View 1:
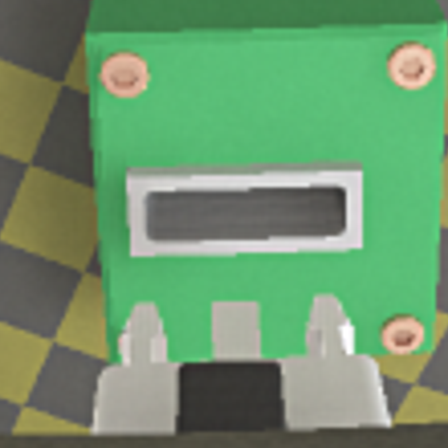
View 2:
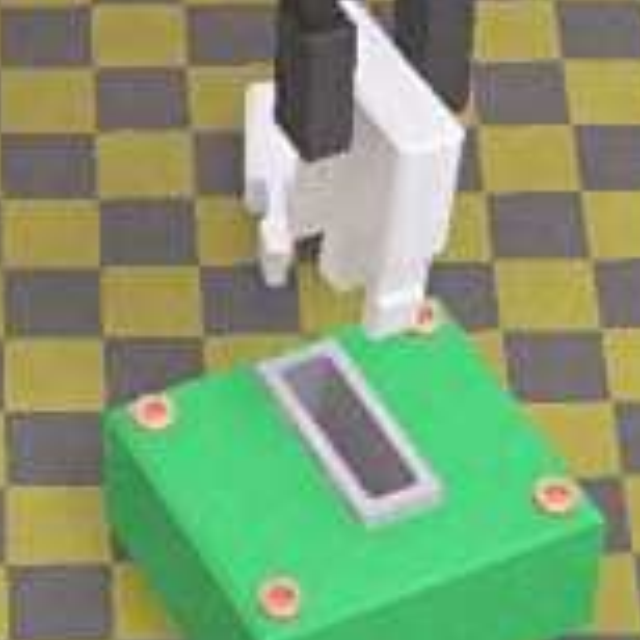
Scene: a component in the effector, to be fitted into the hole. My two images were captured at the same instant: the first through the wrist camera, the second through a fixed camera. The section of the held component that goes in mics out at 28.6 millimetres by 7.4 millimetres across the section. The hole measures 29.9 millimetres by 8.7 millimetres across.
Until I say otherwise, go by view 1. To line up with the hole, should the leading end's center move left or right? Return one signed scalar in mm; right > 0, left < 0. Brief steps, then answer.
Leading end at [235, 324], hole at [245, 214]
Gap along the axis ≈ 29.7 mm
Pushed straight in, it lands at [231, 214]
Its miss has a component of 14.5 px left
Scale that way ≈ 6.8 px/mm
Offset = 14.5 / 6.8 = 2.1 mm
Final answer: 2.1
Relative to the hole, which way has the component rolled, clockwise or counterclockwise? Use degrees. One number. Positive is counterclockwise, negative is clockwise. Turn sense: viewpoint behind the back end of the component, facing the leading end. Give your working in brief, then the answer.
Across its leading end, its midline runs from [135, 328] to [335, 319]
Matched to the hole, that would run from [135, 327] to [335, 320]
So it's rolled about 1° counterclockwise
Final answer: 1
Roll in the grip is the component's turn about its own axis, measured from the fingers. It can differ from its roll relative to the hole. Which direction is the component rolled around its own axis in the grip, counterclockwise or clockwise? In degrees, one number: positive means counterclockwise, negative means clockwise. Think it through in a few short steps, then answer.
Across its leading end, its midline runs from [135, 328] to [335, 319]
Square in the fingers, that would run from [135, 327] to [335, 320]
So it's rolled about 1° counterclockwise
Final answer: 1
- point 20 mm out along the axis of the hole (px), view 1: [250, 285]
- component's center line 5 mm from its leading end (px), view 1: [236, 343]
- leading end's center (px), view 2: [350, 276]
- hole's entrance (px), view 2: [348, 425]
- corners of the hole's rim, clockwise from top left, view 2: [276, 370], [327, 351], [422, 482], [370, 502]
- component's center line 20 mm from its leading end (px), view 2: [365, 174]
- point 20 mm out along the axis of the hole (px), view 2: [354, 332]
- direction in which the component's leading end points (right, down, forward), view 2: [-0.07, 0.72, 0.69]
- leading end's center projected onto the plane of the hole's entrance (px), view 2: [341, 416]
